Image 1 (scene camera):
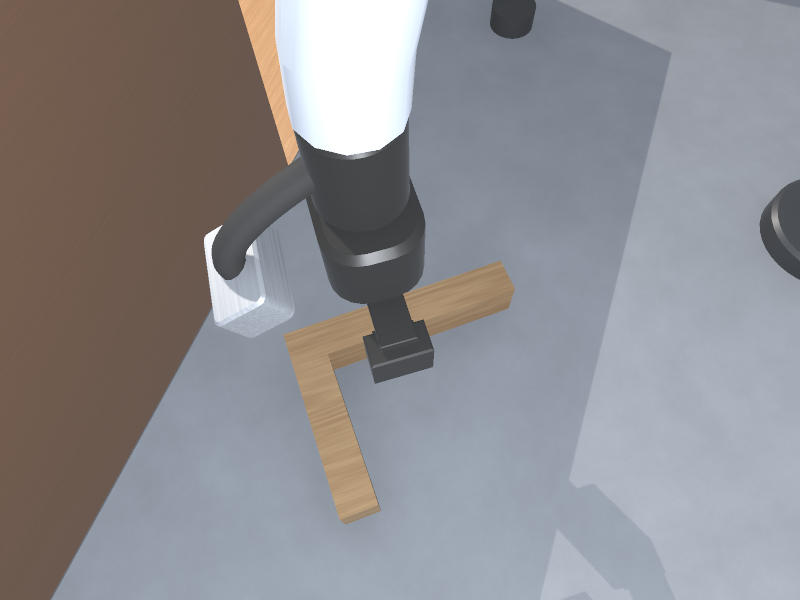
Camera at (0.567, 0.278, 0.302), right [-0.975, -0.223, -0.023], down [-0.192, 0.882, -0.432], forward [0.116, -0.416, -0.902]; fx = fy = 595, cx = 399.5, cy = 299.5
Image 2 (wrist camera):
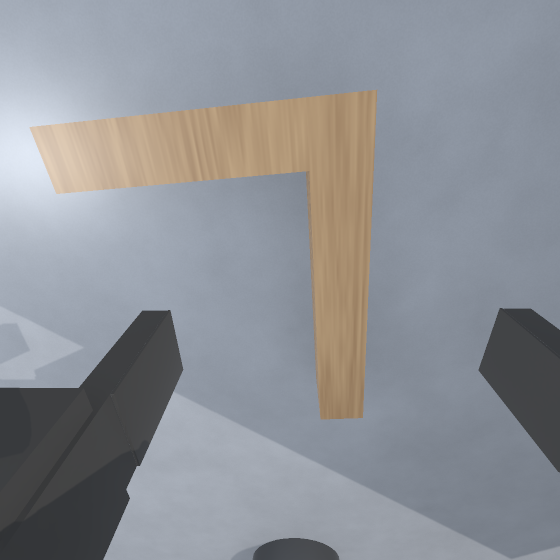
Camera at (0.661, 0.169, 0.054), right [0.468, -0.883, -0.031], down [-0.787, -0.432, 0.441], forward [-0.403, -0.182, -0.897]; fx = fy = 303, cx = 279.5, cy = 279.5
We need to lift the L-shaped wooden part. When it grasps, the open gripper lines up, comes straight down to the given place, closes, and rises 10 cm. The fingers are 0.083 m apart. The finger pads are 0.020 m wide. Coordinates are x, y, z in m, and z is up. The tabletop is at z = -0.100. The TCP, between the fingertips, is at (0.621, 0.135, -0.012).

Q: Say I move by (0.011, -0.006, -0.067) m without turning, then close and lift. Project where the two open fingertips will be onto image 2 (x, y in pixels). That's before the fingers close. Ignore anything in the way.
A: (246, 238) and (430, 236)

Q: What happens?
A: It's held firmly, and lifts cleanly.
